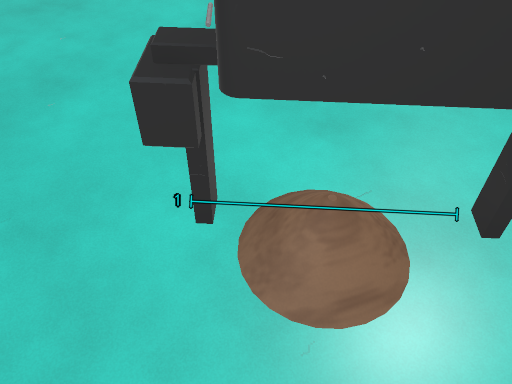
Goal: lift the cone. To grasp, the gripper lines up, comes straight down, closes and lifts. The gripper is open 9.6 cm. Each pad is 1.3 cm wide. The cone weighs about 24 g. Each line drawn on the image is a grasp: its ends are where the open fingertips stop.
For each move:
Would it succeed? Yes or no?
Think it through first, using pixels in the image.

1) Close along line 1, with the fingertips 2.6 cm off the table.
Open fingertips: [191, 201] and [457, 214]
Way in: clear.
The fingers overlap it by 0.4 cm from their tips.
They meet a corner or a slope.
That's too steep for friction to hold.
Answer: No
